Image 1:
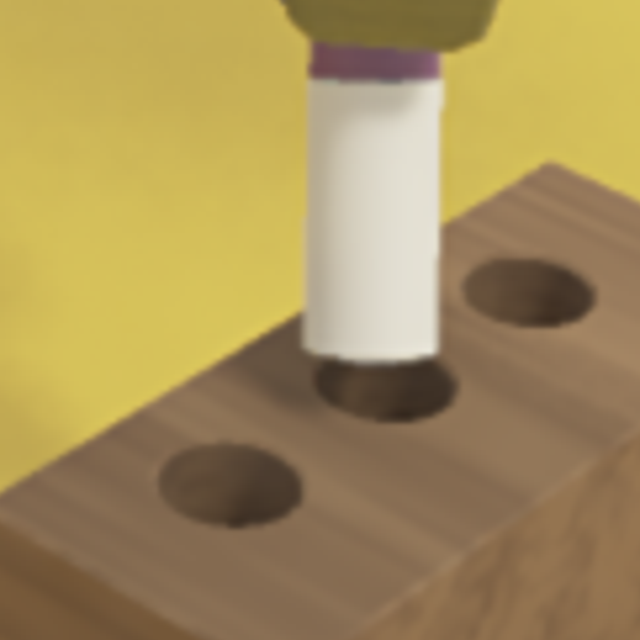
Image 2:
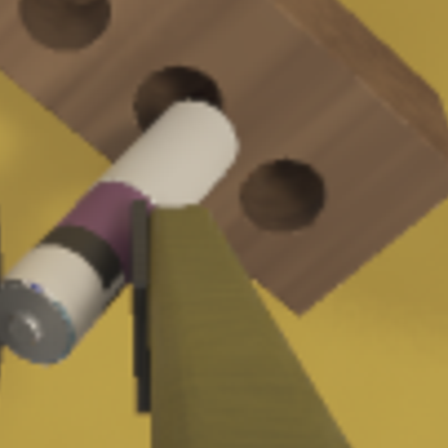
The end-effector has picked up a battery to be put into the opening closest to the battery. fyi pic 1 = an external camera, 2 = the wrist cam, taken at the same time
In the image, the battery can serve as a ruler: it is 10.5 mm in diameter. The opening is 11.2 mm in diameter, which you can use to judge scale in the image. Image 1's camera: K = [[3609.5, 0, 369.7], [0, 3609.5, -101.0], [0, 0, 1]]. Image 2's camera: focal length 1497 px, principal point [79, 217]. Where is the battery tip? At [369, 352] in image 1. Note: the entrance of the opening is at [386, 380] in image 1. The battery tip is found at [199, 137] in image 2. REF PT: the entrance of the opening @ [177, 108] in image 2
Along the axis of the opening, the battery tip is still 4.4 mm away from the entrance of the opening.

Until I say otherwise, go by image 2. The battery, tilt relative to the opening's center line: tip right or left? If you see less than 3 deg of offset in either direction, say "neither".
right

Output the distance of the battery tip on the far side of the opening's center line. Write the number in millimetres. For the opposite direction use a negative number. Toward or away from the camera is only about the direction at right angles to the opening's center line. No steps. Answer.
2.1

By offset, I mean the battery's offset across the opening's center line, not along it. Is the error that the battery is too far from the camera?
Yes
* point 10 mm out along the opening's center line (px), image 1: [396, 274]
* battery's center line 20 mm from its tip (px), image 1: [373, 100]
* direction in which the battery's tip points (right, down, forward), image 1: [-0.02, 1.00, 0.02]
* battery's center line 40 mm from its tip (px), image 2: [46, 304]
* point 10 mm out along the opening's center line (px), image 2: [179, 145]
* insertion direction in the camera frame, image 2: [0.04, -0.51, 0.86]
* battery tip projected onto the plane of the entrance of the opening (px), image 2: [198, 121]
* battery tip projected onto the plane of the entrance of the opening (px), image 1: [365, 398]
